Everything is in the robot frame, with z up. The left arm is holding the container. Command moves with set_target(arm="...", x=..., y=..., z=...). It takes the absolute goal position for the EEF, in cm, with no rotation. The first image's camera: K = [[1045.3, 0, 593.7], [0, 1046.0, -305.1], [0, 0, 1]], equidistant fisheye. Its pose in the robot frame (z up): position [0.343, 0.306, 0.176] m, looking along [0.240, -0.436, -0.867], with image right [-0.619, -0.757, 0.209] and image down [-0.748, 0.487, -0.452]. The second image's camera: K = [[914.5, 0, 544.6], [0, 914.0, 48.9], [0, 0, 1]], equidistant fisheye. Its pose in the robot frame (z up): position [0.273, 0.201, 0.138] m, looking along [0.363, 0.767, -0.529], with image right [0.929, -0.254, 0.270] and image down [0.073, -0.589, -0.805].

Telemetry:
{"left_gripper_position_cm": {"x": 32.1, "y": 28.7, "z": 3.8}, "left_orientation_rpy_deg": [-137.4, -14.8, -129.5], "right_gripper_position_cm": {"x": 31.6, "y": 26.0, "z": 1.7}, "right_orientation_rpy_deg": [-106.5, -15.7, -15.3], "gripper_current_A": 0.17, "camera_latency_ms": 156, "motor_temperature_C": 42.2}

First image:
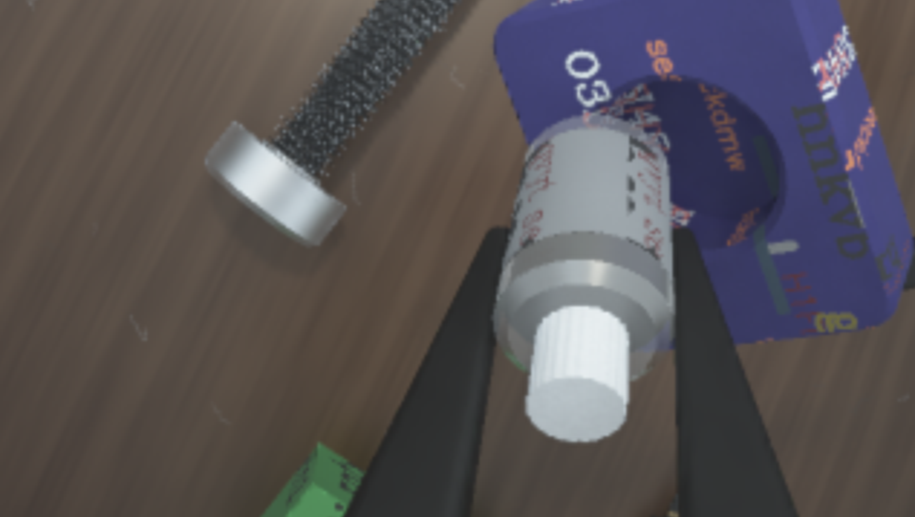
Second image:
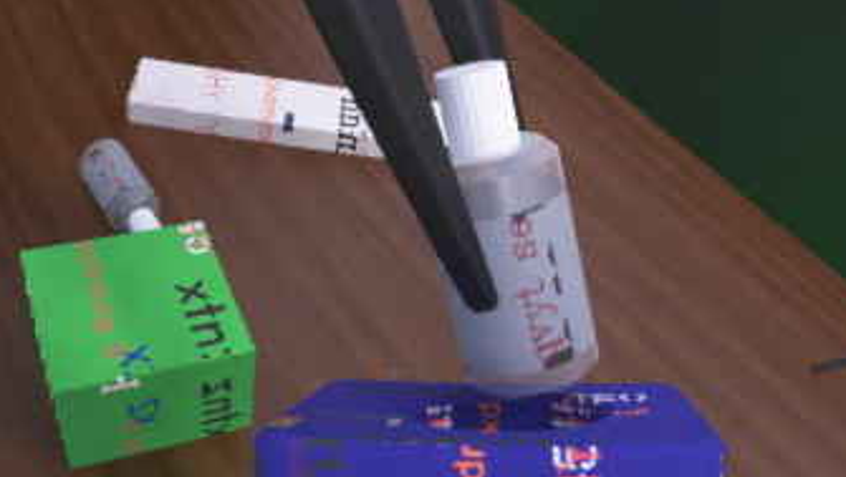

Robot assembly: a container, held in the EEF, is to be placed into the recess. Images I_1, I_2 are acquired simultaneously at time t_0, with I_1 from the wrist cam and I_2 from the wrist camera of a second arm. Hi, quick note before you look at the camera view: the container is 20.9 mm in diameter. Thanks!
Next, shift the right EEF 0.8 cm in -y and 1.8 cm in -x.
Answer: set_target(arm="right", x=29.8, y=25.2, z=1.7)
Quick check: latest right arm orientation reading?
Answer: [-106.5, -15.7, -15.3]
